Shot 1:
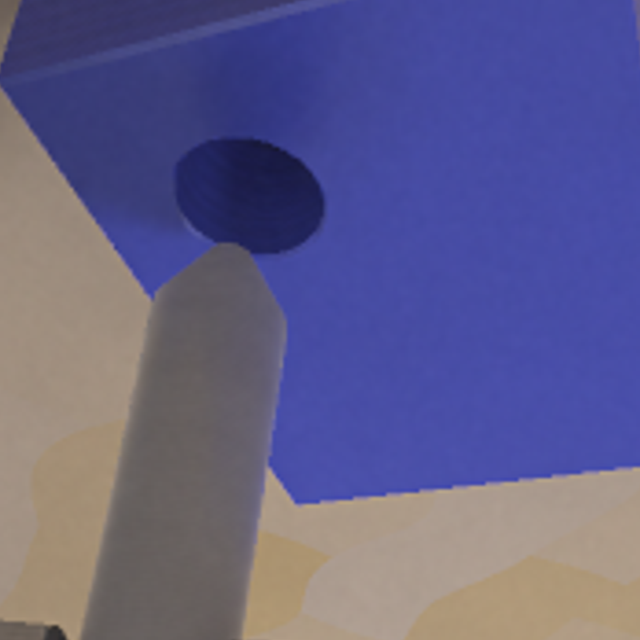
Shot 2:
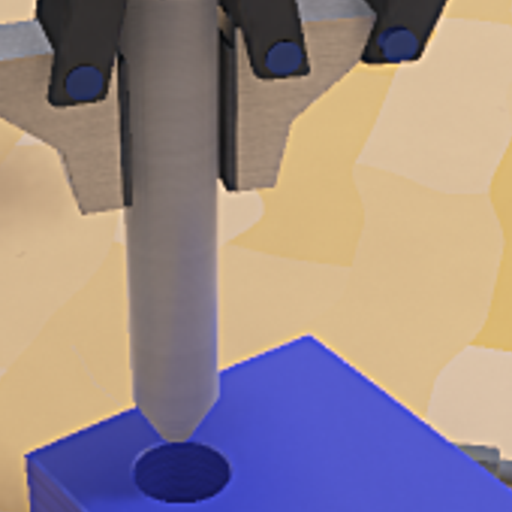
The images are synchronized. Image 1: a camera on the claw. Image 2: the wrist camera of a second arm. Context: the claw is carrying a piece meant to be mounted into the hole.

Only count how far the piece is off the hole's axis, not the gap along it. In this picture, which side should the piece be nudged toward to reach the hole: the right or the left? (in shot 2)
It should be nudged toward the right.
